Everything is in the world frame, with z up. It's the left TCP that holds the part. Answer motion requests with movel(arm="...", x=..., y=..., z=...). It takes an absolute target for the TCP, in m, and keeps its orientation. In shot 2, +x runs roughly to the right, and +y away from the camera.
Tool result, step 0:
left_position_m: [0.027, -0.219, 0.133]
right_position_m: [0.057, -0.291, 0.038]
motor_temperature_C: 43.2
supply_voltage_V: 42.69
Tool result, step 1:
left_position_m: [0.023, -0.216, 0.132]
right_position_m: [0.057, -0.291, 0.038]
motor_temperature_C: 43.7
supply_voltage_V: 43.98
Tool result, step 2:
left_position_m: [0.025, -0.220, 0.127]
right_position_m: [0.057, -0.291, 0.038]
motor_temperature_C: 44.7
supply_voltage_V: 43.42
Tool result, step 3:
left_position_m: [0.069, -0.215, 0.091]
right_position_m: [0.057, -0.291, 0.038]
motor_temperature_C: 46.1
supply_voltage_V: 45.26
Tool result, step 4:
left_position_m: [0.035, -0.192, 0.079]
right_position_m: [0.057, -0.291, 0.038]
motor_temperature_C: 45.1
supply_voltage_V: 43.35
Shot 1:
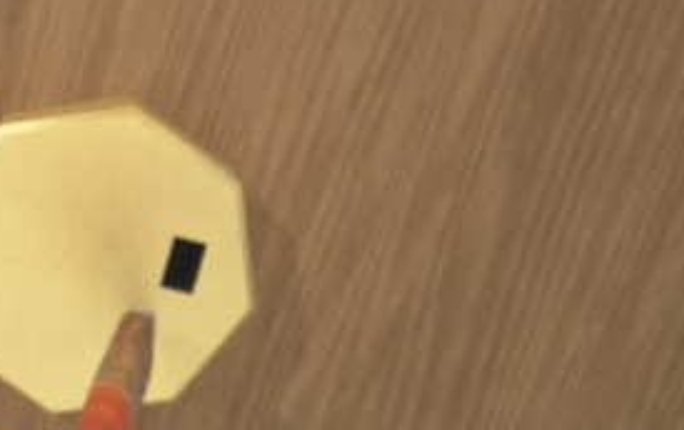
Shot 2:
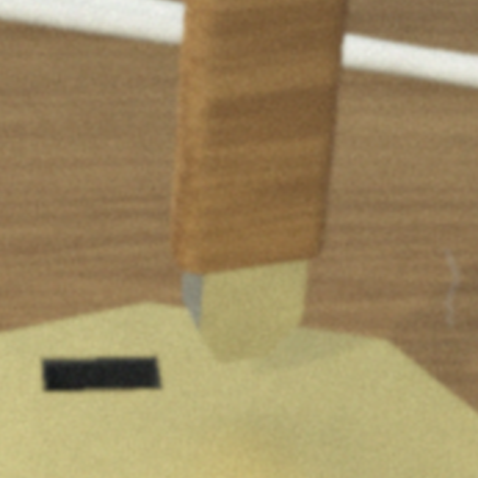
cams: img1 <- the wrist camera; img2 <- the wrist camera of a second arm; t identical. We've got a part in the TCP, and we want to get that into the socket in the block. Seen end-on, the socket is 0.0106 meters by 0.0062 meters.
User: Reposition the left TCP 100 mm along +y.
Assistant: movel(arm="left", x=0.035, y=-0.092, z=0.079)
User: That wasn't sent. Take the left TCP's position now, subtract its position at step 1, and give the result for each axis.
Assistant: [0.012, 0.024, -0.053]
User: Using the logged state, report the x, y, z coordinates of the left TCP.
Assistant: [0.035, -0.192, 0.079]
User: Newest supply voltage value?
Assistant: 43.35 V
